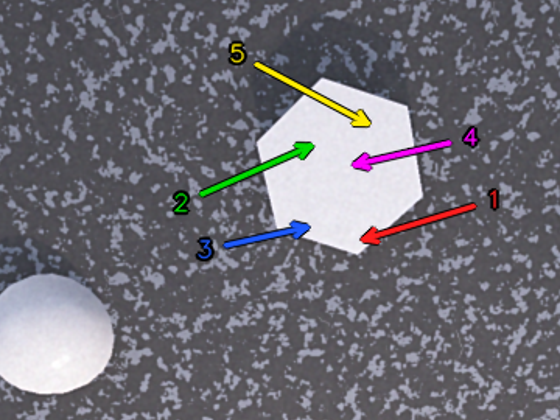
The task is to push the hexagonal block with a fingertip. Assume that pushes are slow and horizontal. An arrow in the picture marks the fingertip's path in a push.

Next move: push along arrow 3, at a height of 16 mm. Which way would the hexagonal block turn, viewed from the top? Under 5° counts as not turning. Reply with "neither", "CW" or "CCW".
CCW
